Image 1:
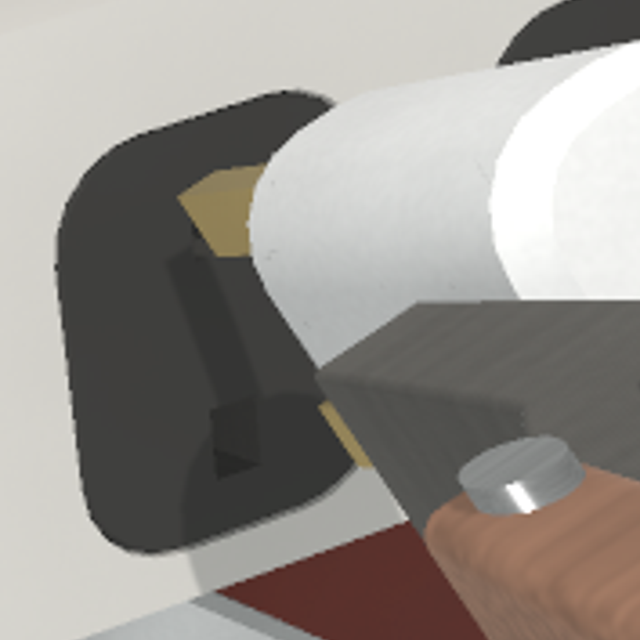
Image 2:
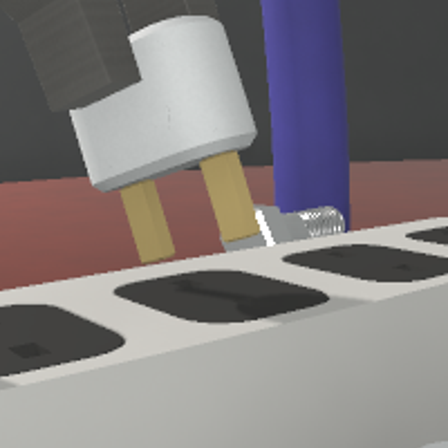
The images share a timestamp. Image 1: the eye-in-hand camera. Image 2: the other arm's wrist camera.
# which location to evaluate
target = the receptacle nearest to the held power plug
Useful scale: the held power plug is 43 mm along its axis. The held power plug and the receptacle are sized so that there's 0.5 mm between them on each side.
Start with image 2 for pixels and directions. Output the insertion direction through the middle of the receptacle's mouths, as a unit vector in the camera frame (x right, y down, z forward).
[0.05, 0.97, 0.23]
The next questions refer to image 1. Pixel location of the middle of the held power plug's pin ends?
[282, 319]
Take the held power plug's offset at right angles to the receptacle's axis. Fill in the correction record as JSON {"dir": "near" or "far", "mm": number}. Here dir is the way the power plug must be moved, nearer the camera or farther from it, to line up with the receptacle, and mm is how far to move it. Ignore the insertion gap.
{"dir": "far", "mm": 3}
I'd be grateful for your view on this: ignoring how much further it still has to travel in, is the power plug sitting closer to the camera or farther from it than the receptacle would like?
closer
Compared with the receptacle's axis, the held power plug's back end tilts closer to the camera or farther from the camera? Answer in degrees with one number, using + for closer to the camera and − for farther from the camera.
14
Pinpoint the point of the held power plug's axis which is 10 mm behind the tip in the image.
[368, 319]
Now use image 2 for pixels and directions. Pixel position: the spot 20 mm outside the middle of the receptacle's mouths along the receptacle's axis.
[215, 192]
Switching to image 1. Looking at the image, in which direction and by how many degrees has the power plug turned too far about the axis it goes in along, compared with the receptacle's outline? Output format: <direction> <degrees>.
counterclockwise 18
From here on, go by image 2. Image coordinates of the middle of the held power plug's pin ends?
[199, 249]
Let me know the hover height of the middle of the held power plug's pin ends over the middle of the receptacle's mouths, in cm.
0.8 cm
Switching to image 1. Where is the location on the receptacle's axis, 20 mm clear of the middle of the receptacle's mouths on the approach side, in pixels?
[428, 381]
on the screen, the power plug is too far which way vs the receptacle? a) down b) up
b
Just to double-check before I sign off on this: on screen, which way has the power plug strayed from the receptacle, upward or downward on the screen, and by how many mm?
Upward, 2 mm
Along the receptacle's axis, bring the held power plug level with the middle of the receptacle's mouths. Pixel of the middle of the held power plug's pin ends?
[204, 300]
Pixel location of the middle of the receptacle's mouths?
[225, 329]
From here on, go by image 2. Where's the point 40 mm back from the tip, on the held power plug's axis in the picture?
[140, 59]
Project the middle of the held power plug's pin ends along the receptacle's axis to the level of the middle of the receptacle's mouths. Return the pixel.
[200, 291]
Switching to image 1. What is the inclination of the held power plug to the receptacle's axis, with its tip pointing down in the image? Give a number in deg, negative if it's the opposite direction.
9
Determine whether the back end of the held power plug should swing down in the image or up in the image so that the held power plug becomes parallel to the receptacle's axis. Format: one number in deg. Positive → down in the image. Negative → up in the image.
9
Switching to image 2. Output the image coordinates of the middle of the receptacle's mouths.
[218, 292]
